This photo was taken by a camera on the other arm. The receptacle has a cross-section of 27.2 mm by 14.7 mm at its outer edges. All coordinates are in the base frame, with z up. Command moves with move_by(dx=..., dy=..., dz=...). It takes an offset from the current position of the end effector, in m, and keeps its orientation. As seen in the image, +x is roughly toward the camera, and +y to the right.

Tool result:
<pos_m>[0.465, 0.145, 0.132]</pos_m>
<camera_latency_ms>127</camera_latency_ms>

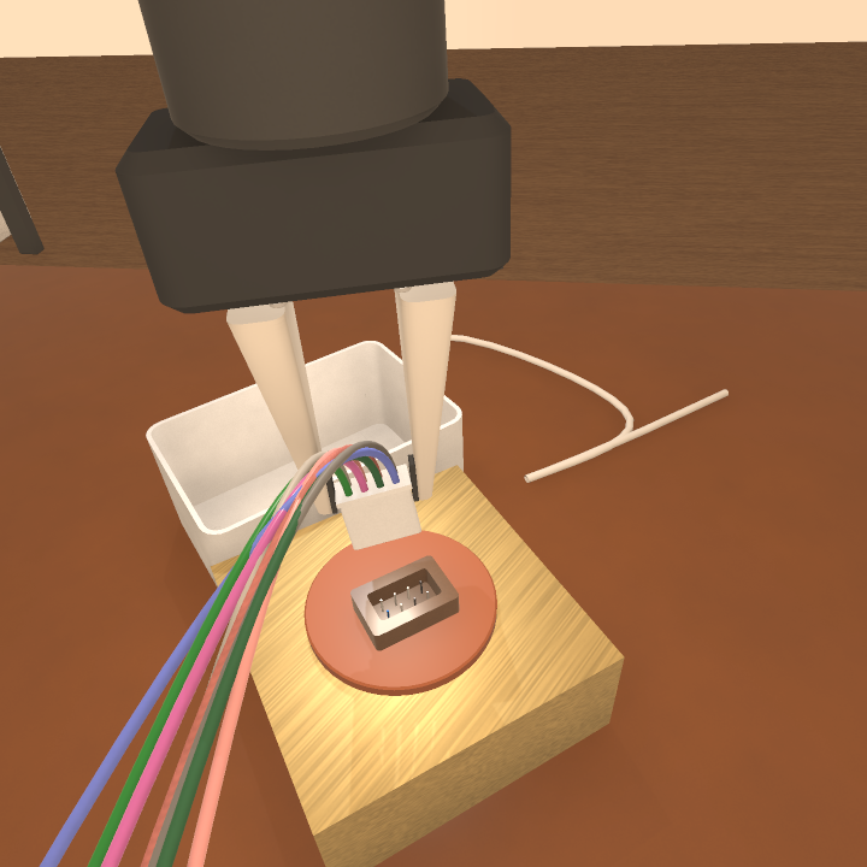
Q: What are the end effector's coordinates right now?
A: [0.465, 0.145, 0.132]
